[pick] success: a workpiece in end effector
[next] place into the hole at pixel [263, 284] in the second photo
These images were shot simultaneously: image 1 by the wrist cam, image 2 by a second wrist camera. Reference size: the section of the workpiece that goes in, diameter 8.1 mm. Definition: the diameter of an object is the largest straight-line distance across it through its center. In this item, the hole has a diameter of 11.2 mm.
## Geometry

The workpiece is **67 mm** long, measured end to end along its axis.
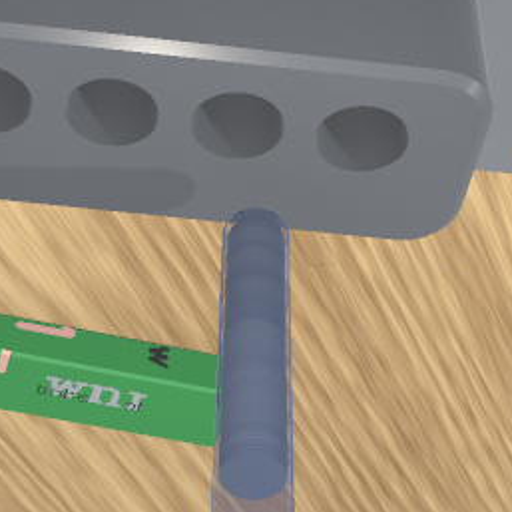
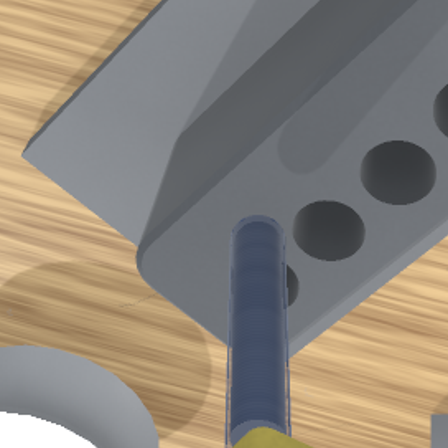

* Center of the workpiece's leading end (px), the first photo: (255, 231)
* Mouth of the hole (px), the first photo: (361, 139)
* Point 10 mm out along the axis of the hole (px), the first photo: (364, 202)
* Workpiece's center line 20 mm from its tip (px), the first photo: (254, 351)
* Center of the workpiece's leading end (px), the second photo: (257, 233)
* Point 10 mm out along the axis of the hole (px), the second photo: (256, 326)
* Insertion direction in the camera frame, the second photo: [0.15, -0.48, 0.87]
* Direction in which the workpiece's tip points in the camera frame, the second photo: [0.02, -0.56, 0.83]
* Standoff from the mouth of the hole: 0.74 cm
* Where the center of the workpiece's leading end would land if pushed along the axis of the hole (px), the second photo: (263, 205)
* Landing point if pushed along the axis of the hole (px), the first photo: (256, 185)
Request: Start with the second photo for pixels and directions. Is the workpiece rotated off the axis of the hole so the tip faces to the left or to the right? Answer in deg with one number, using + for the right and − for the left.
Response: -7.9
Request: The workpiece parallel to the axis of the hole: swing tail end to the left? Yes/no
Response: Yes
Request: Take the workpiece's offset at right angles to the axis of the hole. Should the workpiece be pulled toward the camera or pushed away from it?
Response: pushed
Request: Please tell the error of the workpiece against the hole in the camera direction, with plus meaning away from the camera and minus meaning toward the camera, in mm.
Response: -14.9 mm
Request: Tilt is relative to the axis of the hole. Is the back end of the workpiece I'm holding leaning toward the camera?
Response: No.
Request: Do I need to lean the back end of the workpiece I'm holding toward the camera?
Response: Yes.
